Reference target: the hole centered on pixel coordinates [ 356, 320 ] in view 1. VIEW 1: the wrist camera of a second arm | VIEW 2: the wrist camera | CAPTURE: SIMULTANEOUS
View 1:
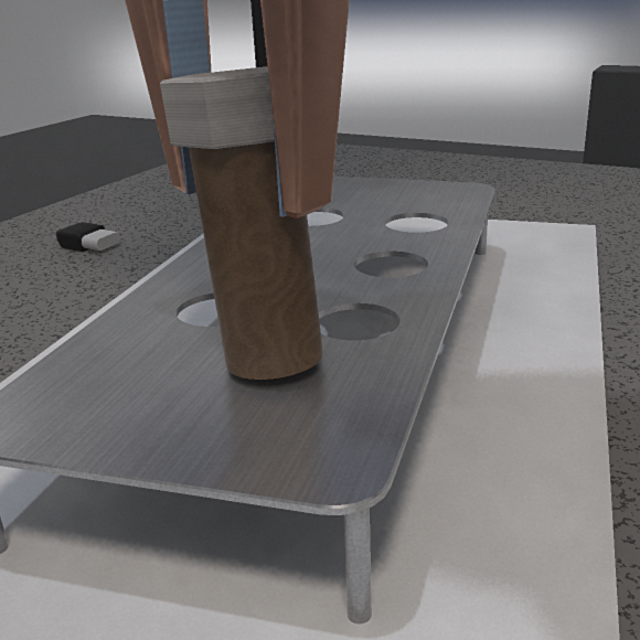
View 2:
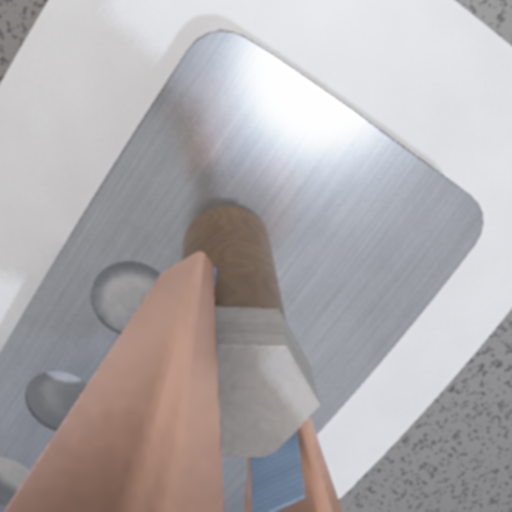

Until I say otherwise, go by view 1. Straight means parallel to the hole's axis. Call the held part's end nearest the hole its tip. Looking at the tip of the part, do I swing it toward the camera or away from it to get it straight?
Away
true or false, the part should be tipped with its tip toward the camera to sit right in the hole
false
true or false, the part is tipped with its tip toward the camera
true
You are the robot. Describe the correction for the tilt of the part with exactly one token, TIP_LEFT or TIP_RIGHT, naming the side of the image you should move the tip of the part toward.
TIP_LEFT
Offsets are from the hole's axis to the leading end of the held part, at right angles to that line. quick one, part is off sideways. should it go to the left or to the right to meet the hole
to the right
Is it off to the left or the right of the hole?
left
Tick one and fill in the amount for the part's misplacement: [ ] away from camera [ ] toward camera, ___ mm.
Toward camera, 24.1 mm
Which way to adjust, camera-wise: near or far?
Far.
